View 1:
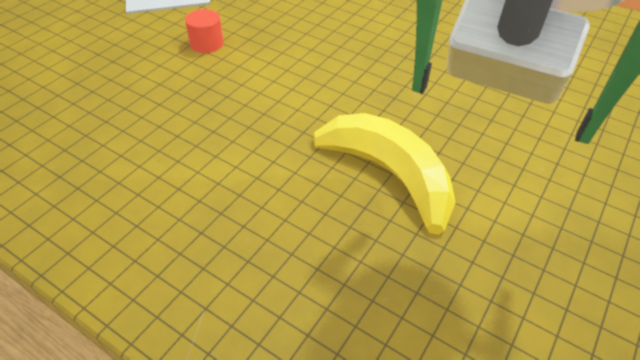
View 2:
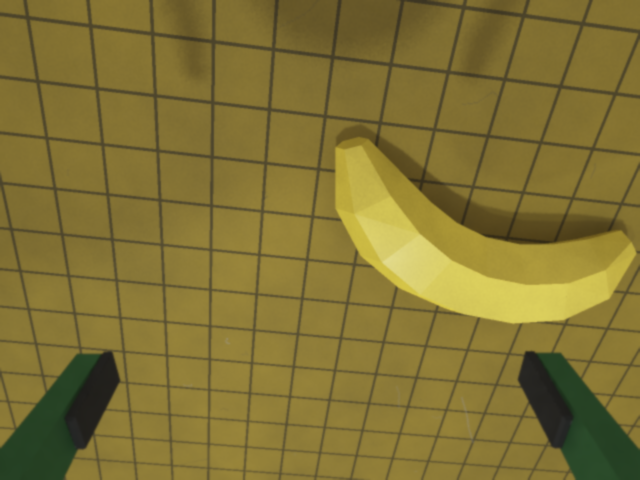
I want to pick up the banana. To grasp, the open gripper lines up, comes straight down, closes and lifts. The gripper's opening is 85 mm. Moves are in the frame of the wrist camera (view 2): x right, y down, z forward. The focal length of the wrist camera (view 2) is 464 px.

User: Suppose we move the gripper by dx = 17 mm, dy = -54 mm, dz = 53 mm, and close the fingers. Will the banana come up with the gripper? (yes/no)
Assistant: no

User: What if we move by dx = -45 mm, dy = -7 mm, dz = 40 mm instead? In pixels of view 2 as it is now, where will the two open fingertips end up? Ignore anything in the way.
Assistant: [23, 304] and [310, 303]

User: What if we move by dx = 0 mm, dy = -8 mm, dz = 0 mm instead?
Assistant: [117, 326] and [520, 325]

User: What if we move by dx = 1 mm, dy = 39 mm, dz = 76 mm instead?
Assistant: [210, 413] and [436, 412]
